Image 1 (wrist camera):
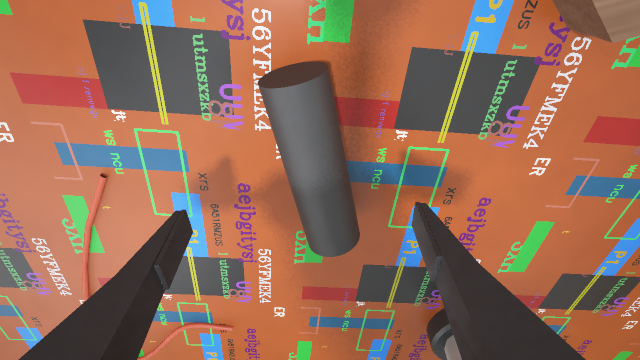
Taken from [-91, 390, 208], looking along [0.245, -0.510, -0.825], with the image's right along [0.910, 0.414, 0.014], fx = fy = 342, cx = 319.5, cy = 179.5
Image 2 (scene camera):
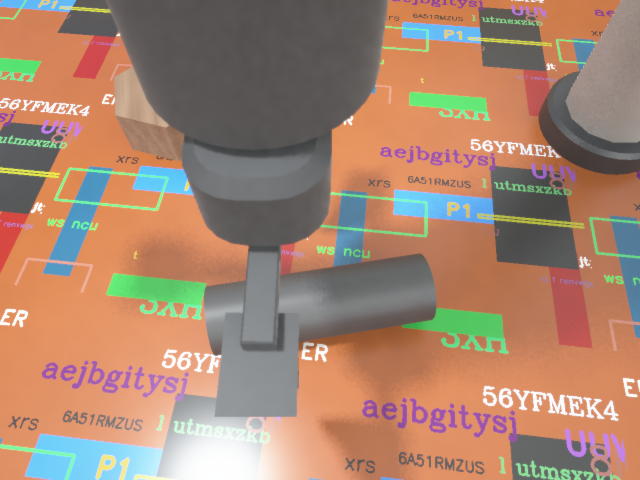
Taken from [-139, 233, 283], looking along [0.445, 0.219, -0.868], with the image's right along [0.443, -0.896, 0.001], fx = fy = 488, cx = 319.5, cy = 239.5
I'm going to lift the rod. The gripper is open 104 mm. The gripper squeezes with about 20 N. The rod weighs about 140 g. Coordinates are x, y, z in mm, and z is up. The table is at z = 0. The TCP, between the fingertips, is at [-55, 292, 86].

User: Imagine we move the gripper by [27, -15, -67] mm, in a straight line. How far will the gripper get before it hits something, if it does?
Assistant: All the way

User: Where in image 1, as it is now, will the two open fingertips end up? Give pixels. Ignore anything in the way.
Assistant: [254, 182] and [410, 177]
